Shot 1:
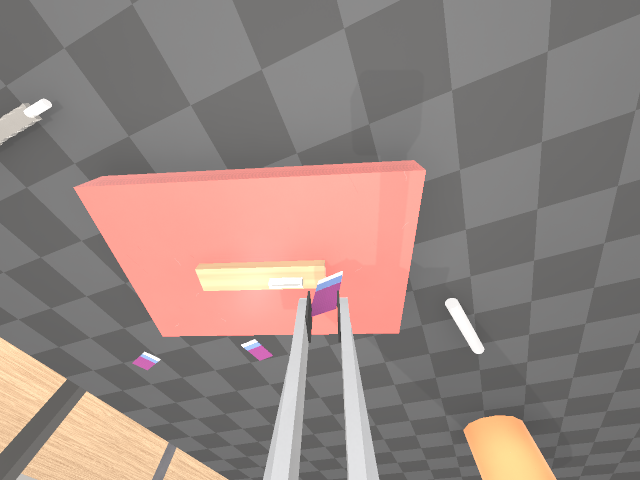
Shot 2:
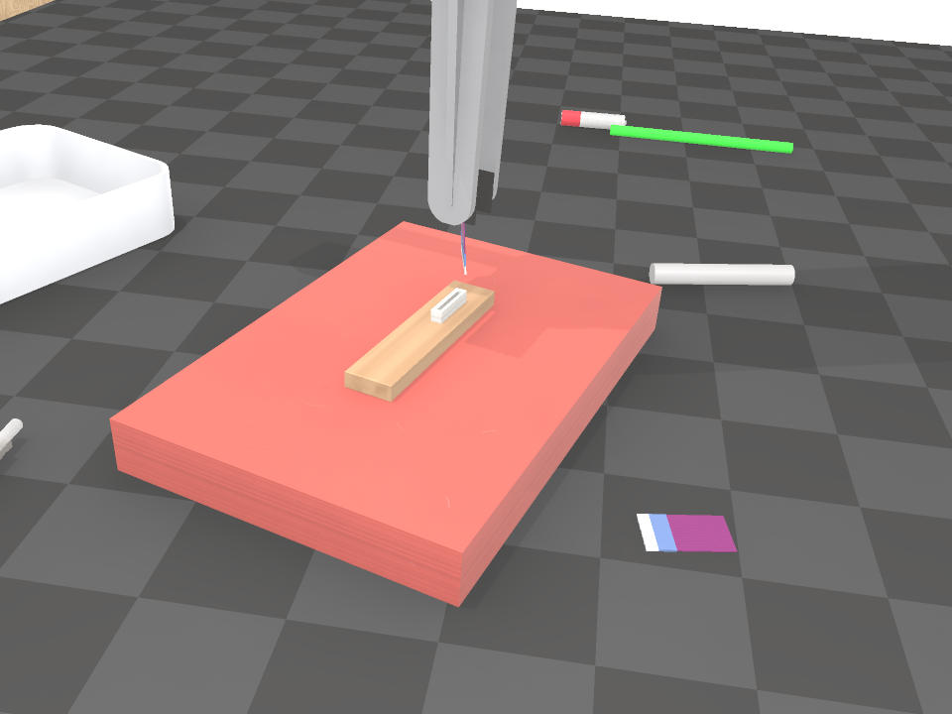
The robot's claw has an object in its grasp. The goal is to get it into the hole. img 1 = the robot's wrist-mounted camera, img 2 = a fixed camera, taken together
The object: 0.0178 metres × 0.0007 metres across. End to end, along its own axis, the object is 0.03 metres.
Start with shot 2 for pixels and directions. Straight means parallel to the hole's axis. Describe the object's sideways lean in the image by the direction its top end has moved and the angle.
Left, 4°
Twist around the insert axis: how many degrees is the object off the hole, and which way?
31°, counterclockwise
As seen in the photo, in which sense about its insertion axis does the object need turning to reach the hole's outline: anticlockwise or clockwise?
clockwise
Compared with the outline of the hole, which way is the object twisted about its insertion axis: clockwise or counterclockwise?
It's twisted counterclockwise.
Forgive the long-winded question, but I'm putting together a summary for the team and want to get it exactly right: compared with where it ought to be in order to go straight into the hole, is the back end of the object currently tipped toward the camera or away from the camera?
Toward
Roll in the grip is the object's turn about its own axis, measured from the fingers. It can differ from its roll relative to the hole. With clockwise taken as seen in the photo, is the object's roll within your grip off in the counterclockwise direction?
Yes
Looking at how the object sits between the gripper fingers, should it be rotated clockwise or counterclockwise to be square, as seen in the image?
Clockwise
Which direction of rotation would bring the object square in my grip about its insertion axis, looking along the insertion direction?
Clockwise
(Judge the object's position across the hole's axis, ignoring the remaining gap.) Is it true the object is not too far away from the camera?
No
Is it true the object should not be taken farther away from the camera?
Yes
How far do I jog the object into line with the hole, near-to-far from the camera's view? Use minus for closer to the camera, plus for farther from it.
-30.1 mm
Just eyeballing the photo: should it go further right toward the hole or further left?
It should go further left.
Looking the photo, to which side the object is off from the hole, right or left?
Right
